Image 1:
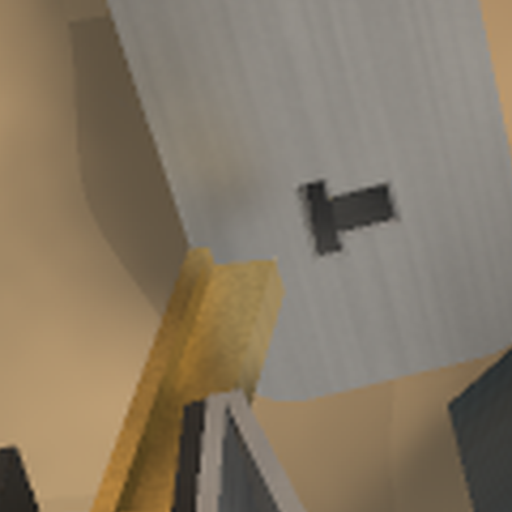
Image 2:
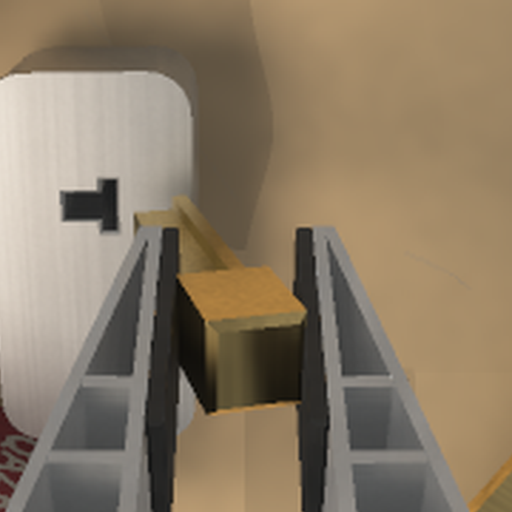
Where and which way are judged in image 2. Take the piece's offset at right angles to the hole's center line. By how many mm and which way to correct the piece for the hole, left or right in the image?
10.6 mm left

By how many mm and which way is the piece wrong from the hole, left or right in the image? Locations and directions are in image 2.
10.6 mm right

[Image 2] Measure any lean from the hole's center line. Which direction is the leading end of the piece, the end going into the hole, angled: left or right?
left
